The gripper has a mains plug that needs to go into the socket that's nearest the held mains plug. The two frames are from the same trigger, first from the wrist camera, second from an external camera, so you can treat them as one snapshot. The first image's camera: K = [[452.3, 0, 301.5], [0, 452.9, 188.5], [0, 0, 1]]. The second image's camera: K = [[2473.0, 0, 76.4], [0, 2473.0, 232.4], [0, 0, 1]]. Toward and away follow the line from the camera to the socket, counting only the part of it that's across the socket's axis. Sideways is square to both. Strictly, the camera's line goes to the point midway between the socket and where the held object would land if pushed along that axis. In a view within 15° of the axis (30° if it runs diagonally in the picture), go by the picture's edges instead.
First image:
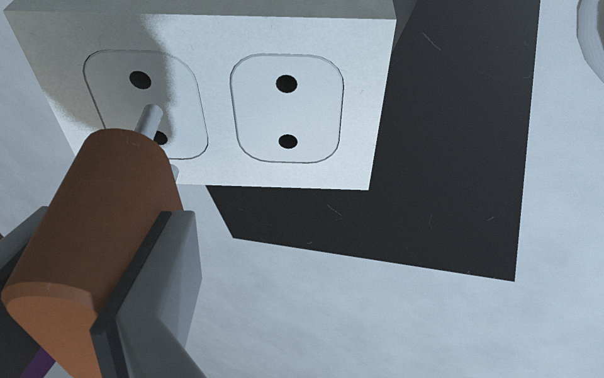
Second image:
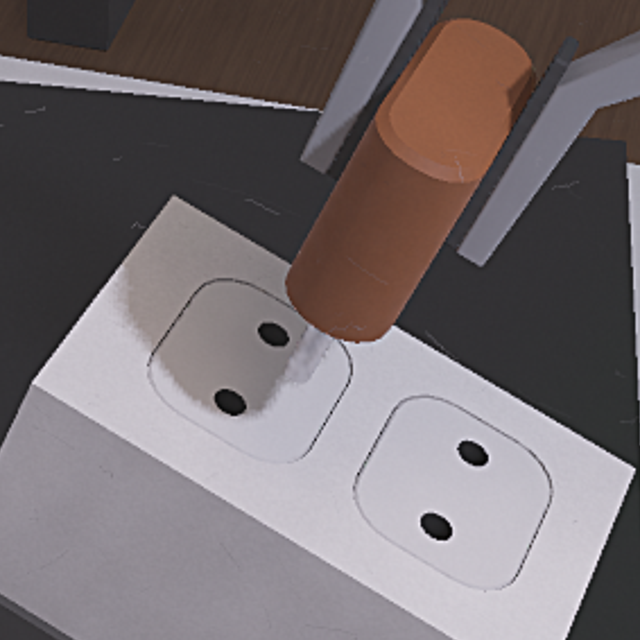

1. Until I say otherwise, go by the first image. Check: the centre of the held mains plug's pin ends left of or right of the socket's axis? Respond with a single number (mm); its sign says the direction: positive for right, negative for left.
5.8
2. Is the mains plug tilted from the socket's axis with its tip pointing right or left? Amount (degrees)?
0 deg
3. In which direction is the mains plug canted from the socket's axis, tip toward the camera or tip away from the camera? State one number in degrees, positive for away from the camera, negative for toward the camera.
0
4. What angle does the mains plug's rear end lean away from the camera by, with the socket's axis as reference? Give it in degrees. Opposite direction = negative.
0
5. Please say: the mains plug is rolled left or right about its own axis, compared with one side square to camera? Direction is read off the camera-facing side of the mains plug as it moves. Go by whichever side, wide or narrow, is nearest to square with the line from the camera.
Left
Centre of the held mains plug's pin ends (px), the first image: (163, 141)
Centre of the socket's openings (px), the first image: (149, 110)
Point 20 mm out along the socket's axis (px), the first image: (127, 163)
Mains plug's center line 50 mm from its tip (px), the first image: (91, 332)
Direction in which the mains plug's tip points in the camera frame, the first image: [0.04, -0.74, 0.68]
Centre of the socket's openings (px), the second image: (252, 367)
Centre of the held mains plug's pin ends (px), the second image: (317, 339)
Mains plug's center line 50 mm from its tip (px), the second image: (453, 107)
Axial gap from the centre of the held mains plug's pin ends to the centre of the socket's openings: 11.9 mm
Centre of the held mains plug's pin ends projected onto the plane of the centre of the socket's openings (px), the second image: (288, 389)
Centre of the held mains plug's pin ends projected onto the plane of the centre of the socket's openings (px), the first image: (174, 111)
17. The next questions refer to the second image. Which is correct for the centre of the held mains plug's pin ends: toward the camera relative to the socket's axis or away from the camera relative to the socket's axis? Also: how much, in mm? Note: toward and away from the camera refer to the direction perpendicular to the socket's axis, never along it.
Toward, 0.2 mm
